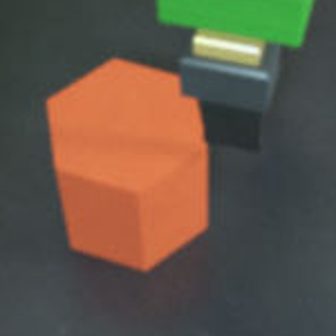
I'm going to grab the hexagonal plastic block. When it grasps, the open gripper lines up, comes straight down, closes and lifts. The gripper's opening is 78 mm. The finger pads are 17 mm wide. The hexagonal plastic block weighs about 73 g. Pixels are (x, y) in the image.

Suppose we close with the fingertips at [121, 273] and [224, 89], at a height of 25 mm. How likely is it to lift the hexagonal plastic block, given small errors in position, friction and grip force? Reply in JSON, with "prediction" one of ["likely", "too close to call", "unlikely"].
{"prediction": "likely"}
